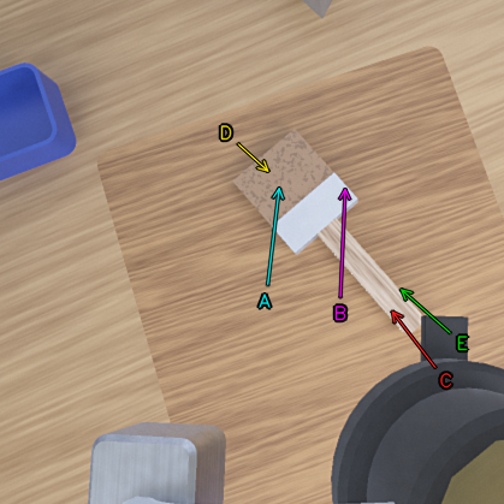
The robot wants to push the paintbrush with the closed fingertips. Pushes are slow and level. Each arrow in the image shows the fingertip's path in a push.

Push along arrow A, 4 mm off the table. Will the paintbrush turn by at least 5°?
Yes
